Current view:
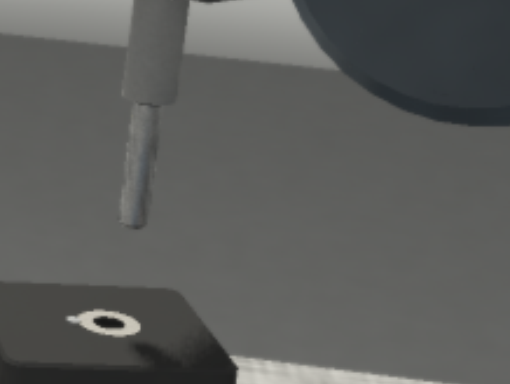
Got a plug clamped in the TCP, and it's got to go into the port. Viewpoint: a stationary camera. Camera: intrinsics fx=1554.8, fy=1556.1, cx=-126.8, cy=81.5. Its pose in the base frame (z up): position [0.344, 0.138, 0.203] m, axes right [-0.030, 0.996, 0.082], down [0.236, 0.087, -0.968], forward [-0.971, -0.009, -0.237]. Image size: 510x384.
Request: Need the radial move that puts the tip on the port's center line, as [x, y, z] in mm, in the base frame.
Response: [-0.1, -1.5, 0.0]
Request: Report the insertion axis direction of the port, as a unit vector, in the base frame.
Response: [0.00, 0.00, -1.00]
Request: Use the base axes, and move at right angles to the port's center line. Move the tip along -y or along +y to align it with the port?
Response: -y
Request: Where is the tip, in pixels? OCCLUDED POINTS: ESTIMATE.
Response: (132, 225)
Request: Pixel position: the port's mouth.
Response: (109, 323)
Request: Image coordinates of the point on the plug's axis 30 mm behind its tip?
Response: (160, 10)
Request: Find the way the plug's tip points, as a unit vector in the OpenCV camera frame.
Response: [-0.08, 0.97, 0.24]
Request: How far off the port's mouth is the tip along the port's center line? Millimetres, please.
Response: 14.5 mm
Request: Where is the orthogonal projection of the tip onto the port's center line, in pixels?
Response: (121, 224)
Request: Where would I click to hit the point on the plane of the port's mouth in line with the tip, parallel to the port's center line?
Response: (119, 324)
